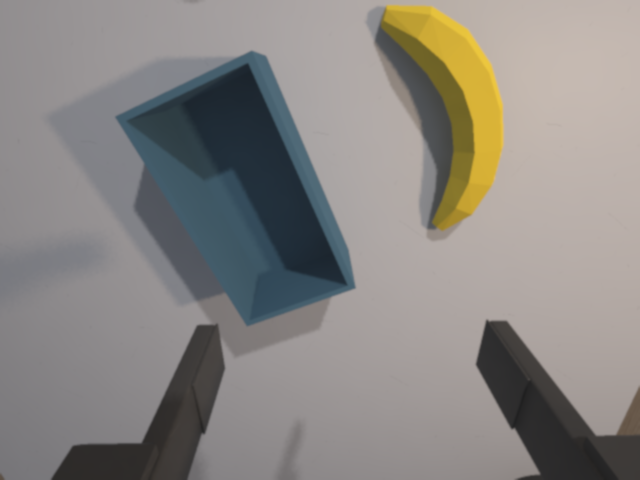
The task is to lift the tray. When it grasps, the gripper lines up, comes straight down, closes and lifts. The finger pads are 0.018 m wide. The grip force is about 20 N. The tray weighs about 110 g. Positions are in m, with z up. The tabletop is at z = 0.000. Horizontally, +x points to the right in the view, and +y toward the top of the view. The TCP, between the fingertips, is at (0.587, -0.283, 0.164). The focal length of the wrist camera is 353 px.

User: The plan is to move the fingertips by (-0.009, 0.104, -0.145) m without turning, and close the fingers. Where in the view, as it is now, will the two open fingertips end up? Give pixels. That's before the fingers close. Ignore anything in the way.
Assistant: (246, 16) and (389, 15)

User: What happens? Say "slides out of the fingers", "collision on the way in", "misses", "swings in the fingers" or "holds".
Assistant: misses

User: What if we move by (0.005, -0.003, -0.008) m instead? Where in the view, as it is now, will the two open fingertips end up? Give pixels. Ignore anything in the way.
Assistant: (244, 337) and (484, 333)

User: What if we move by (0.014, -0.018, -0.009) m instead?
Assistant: (274, 368) and (498, 365)

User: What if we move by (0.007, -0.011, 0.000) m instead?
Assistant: (246, 372) and (494, 369)

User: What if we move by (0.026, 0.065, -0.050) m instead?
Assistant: (306, 106) and (527, 104)
